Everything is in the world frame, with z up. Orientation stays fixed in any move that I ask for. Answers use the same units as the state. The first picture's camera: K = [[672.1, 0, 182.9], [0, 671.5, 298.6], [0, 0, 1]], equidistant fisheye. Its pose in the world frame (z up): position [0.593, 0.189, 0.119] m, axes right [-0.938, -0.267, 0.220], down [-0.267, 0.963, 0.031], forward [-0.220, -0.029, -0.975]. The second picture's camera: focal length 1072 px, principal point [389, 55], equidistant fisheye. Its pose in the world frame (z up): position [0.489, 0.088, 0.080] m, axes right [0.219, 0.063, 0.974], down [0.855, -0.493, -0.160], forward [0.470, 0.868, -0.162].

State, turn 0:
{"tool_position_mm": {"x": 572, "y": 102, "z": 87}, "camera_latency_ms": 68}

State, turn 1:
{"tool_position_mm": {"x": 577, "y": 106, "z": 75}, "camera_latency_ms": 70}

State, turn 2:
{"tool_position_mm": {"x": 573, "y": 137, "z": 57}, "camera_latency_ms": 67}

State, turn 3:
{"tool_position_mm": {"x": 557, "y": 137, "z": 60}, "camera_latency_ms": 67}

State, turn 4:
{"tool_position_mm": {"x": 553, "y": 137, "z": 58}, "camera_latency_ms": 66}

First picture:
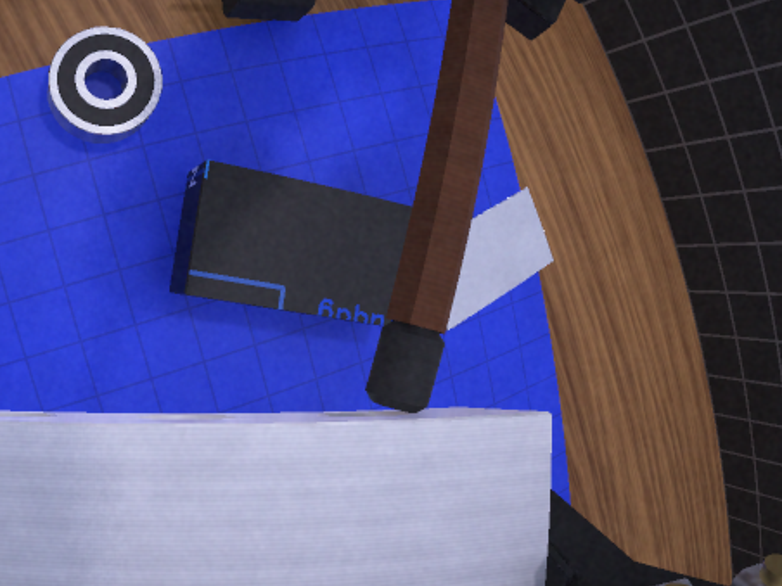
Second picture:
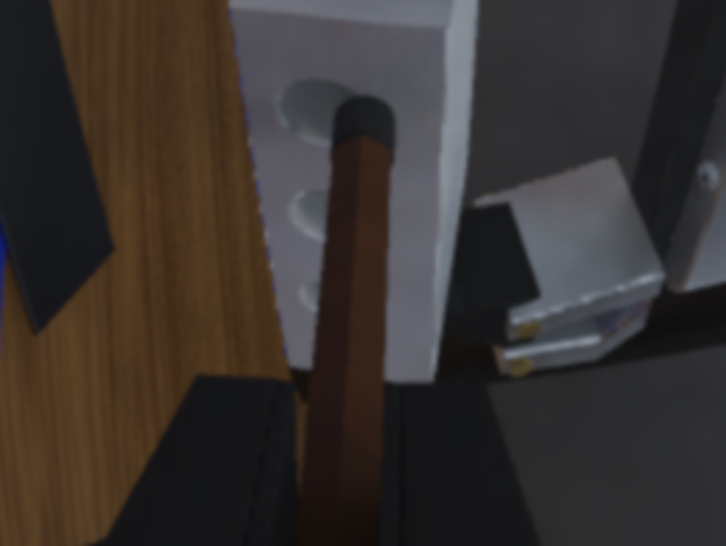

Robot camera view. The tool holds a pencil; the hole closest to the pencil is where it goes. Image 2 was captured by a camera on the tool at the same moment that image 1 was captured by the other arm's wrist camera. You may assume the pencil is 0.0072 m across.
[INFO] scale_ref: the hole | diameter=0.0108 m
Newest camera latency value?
66 ms
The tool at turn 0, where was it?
{"x": 572, "y": 102, "z": 87}
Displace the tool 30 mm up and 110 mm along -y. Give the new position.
{"x": 553, "y": 27, "z": 88}
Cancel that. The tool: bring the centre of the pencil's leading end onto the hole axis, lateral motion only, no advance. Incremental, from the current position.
{"x": 0, "y": 1, "z": -5}
